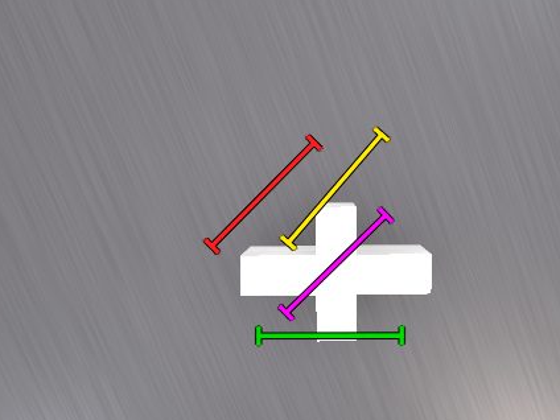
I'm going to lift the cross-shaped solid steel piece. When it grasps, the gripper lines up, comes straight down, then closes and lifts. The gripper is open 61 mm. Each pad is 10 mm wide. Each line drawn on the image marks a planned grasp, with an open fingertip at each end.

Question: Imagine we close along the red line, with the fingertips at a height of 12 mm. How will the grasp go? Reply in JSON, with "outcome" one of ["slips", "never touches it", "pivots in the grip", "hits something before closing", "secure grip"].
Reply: {"outcome": "never touches it"}
